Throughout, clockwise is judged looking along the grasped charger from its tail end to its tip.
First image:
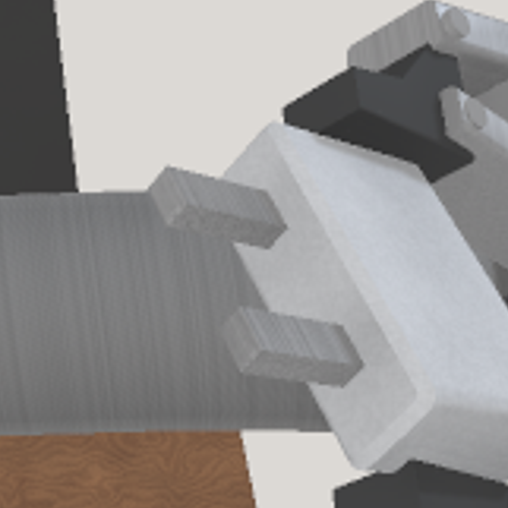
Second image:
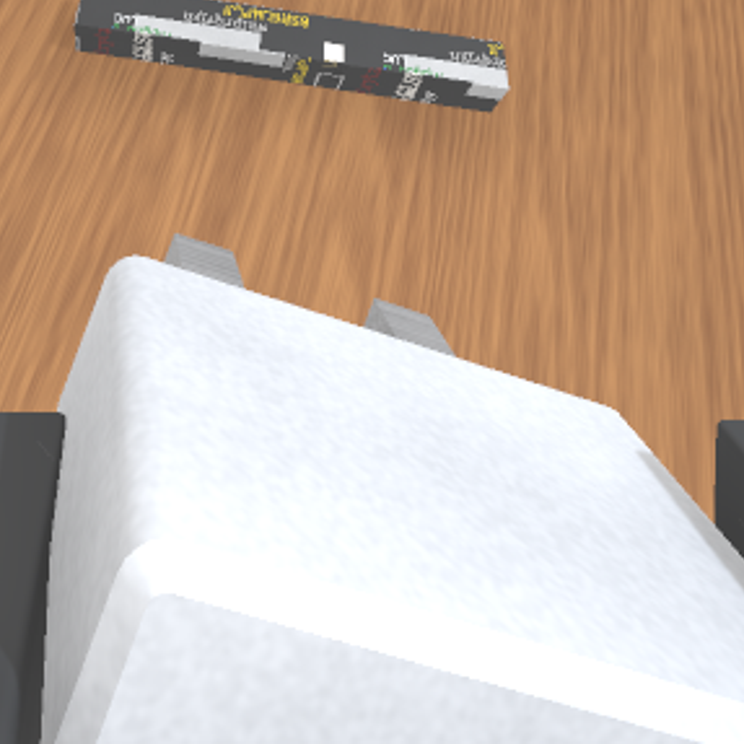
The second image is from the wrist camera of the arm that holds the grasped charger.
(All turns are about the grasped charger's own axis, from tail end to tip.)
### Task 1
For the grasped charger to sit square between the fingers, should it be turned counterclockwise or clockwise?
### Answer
counterclockwise
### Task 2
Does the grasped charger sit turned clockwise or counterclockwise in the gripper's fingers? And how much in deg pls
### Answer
clockwise, 19.5 deg
